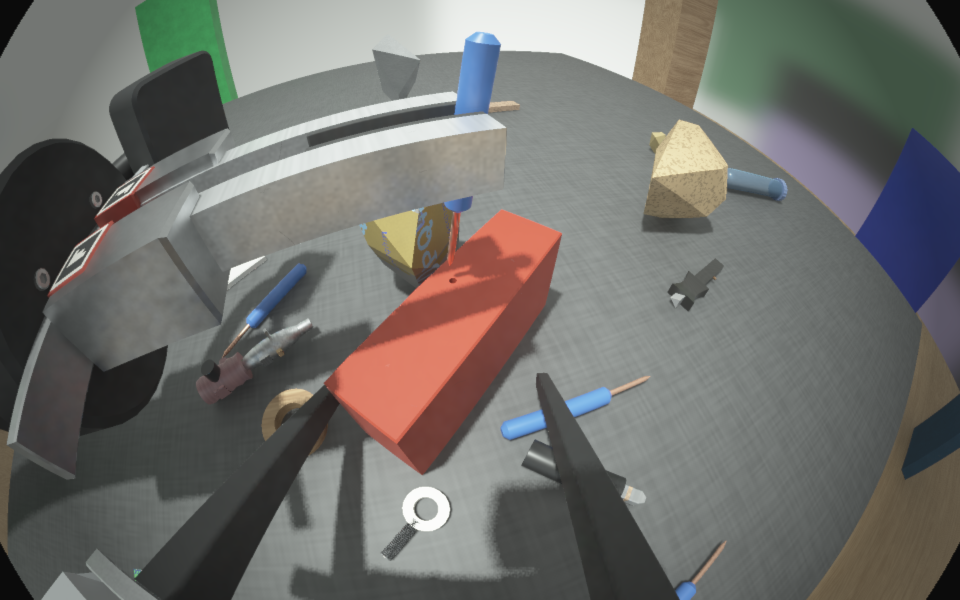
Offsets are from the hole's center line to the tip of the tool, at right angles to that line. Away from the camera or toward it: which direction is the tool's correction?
Toward the camera.
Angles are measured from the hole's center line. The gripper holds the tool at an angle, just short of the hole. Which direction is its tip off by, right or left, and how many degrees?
Left, 8 degrees
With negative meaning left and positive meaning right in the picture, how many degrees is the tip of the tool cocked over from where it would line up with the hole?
-8°
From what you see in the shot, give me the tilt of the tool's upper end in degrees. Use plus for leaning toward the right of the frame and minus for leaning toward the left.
8°
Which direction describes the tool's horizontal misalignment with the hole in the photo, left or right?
Left
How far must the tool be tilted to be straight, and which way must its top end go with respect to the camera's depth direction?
3 degrees, top end away from the camera
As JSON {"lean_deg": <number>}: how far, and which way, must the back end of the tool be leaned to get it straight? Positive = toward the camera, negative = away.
{"lean_deg": -3}
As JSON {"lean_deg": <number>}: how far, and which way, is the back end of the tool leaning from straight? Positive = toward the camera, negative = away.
{"lean_deg": 3}
